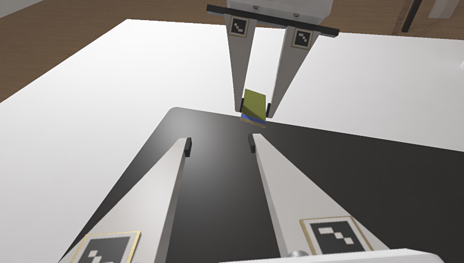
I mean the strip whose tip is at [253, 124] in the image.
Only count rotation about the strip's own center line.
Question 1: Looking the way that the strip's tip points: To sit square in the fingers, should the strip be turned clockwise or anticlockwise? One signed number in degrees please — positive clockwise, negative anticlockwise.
8

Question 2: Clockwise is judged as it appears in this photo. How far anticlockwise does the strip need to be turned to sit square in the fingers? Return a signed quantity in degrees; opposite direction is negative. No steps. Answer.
8

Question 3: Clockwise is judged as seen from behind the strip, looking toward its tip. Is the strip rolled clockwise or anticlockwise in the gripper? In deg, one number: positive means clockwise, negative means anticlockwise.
-8

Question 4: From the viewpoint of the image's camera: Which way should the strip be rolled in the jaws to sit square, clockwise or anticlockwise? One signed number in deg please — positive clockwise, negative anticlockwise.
-8
